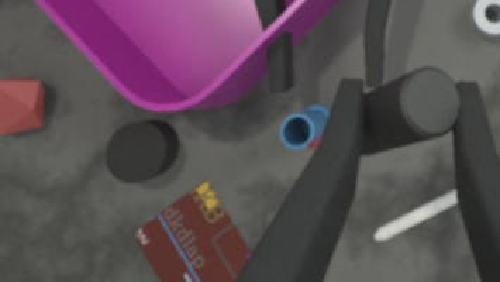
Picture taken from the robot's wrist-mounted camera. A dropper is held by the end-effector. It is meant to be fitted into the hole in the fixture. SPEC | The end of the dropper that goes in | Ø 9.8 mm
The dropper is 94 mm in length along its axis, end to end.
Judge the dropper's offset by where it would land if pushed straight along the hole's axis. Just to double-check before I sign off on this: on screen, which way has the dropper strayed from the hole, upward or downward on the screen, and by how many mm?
Downward, 4.4 mm
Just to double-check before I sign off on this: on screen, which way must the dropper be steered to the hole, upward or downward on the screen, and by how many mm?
Upward, 4.4 mm
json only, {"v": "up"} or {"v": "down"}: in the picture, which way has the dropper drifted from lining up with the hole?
{"v": "down"}
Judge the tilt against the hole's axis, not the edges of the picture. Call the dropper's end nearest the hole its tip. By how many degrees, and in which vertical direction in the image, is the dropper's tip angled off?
10.5° down
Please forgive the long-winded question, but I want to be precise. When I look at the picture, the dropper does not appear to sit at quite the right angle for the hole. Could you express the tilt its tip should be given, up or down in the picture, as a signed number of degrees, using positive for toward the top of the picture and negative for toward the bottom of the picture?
+10.5°
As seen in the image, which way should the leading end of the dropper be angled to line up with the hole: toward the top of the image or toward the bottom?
top
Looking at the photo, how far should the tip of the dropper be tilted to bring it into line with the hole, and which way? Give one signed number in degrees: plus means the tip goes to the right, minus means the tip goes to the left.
25.5°
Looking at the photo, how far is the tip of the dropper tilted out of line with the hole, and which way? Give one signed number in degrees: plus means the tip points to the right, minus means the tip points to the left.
-25.5°
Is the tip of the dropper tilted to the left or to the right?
The tip is tilted to the left.
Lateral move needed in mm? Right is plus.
-6.3 mm
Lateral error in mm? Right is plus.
6.3 mm
